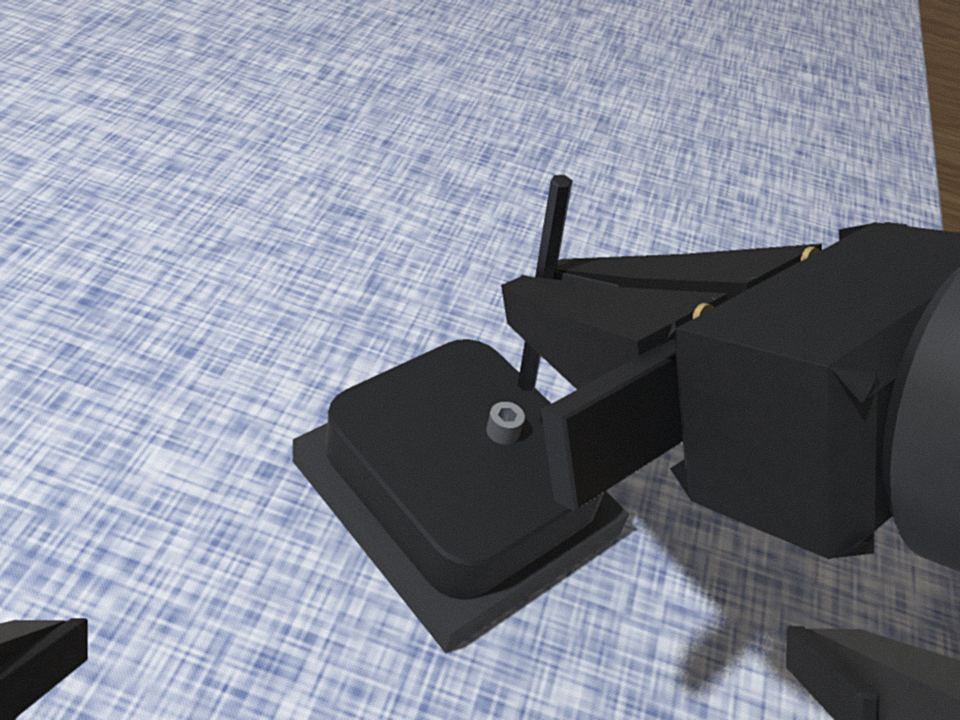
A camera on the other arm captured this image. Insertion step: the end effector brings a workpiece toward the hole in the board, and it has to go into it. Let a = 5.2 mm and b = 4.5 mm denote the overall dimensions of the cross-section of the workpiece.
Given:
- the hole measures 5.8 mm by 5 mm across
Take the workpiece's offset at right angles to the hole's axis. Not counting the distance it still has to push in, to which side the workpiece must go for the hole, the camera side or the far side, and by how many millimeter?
To the camera side, 2 mm.

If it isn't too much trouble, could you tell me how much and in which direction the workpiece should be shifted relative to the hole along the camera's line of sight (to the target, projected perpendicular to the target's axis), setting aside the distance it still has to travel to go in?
2 mm toward the camera

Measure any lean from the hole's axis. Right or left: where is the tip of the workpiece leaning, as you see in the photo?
right

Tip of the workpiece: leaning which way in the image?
Right

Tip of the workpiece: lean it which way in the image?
Left

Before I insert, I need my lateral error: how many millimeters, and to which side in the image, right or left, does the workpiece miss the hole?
3 mm, right

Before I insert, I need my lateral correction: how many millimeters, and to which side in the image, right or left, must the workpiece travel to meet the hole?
3 mm, left

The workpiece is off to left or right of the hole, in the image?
Right
